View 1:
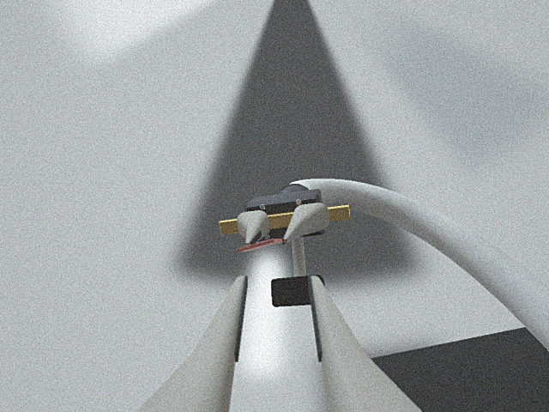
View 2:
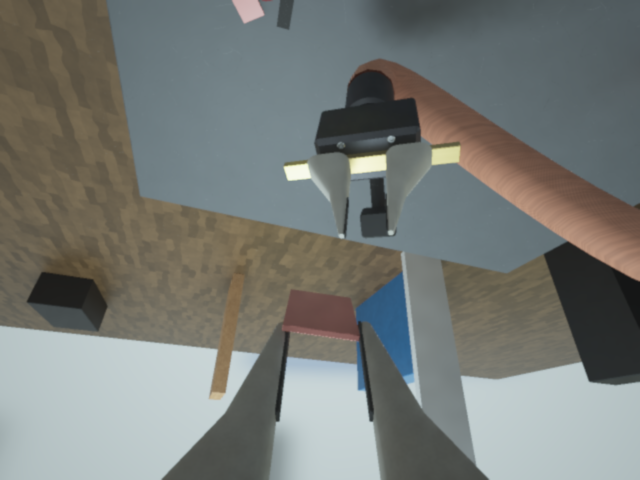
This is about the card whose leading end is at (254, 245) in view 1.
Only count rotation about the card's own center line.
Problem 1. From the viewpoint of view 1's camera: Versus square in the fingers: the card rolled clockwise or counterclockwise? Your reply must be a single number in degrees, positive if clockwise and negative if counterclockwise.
-9.2

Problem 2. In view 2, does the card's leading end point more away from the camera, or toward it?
Away
